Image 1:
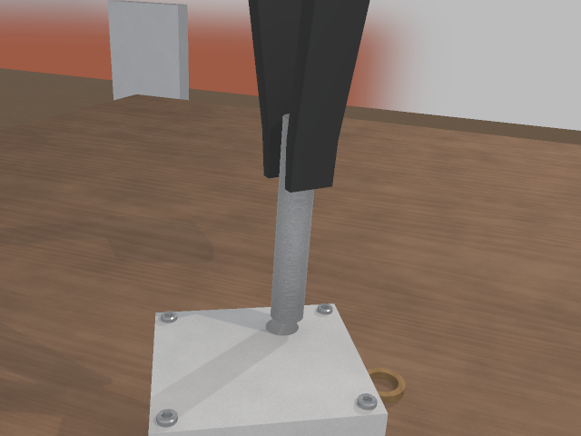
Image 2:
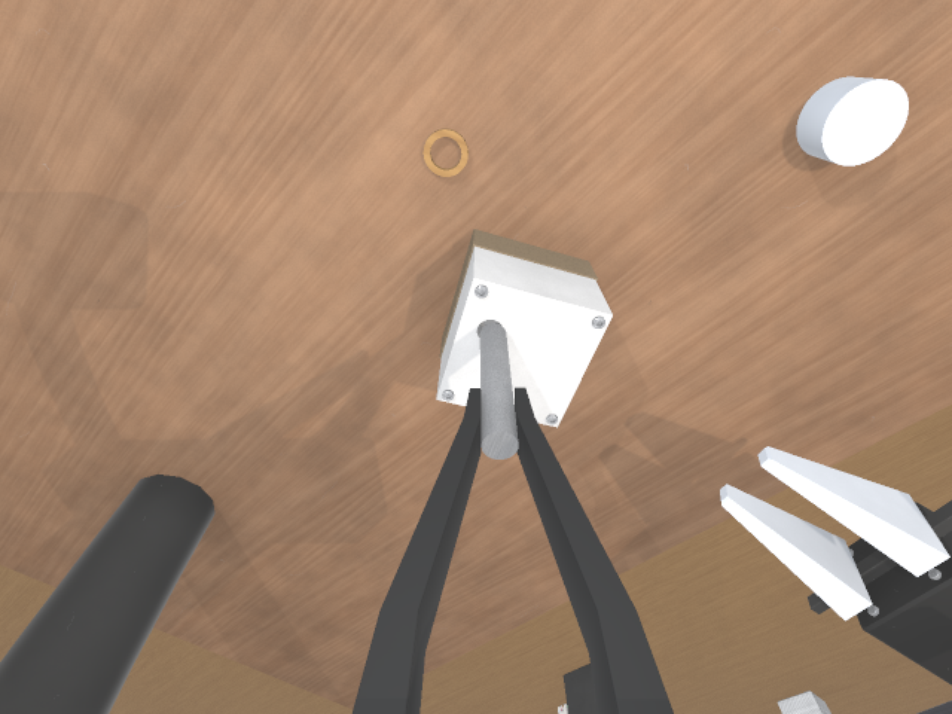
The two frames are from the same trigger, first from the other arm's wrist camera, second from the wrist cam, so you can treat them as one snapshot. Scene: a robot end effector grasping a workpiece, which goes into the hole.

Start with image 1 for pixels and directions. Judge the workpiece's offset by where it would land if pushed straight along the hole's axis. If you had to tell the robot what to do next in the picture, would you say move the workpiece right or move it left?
I'd say move it left.
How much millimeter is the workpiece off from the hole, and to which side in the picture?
2 mm to the right
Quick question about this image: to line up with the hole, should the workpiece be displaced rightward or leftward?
It should be displaced leftward.
